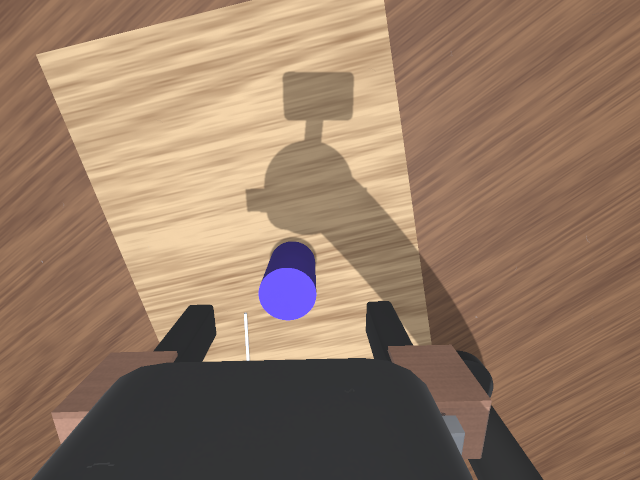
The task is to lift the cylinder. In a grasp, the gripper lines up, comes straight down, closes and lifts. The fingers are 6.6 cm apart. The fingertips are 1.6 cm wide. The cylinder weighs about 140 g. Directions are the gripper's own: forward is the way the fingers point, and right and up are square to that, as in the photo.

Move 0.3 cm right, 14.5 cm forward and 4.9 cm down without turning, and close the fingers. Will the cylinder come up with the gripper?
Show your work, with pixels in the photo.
Open fingertips: (270, 284) and (341, 283)
Their height above the table: 5.8 cm
Way in: a finger hits the cylinder at (266, 302).
Answer: No.

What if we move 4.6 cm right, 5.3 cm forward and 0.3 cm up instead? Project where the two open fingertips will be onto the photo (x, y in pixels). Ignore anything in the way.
(318, 267) and (427, 265)

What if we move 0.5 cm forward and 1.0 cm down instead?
(221, 332) and (363, 329)
